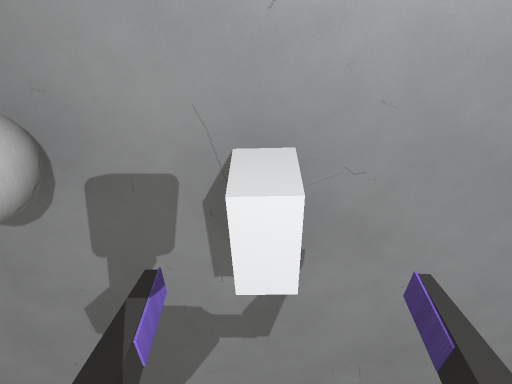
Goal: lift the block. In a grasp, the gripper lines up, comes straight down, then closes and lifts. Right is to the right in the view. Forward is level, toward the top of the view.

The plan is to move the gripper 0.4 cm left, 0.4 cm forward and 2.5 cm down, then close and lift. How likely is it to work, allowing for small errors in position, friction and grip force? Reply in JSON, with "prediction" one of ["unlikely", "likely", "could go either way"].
{"prediction": "could go either way"}

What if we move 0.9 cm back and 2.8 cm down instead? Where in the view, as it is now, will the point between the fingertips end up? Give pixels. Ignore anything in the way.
[280, 242]

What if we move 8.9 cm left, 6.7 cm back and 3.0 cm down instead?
[111, 315]

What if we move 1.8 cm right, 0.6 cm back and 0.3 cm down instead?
[334, 285]
